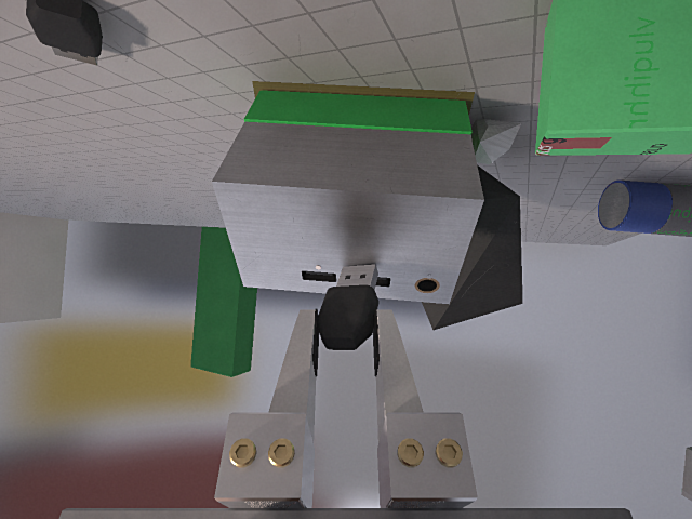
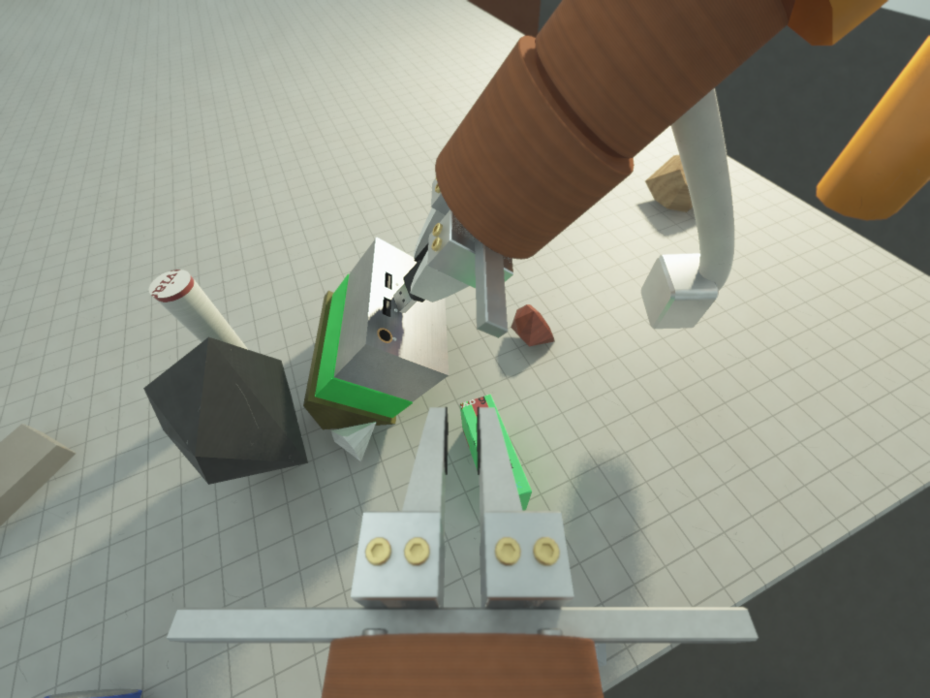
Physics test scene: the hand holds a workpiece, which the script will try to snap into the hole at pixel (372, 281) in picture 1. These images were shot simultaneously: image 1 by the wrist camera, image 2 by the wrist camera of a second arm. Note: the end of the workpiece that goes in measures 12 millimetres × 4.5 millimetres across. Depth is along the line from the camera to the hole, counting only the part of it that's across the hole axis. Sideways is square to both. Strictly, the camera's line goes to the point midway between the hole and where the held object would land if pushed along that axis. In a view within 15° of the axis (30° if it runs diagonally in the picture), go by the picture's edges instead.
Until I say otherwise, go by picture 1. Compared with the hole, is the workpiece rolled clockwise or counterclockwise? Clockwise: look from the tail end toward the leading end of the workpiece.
counterclockwise
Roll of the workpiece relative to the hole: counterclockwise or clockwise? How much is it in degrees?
counterclockwise, 19°
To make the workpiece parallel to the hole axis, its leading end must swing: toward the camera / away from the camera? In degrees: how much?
toward, 4°
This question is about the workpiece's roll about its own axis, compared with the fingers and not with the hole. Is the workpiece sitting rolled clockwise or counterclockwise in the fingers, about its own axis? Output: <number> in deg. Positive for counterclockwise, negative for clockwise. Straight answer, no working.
18
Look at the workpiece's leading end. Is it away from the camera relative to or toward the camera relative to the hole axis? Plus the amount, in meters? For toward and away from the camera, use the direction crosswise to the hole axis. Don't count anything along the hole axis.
toward, 0.0066 m
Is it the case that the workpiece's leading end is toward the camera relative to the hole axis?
yes
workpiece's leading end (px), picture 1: (360, 269)
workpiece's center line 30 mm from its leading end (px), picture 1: (340, 340)
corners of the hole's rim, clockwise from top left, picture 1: (355, 275), (391, 277), (389, 287), (354, 284)
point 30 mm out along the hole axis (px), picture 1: (366, 356)
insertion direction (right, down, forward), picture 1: [0.10, -0.74, 0.67]
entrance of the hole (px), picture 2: (386, 306)
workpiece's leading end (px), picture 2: (398, 304)
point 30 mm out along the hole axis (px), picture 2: (418, 271)
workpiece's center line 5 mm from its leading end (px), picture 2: (404, 298)
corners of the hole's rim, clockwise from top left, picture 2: (383, 295), (391, 299), (390, 317), (381, 313)
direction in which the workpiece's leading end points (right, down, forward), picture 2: [-0.68, 0.55, 0.49]
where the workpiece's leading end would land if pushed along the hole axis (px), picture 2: (398, 305)
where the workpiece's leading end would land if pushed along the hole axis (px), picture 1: (360, 267)
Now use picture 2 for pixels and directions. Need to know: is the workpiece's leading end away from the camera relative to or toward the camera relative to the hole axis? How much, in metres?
away, 0.0070 m
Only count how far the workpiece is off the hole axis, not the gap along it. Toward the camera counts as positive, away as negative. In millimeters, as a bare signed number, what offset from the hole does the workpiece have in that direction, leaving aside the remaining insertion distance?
-7.0
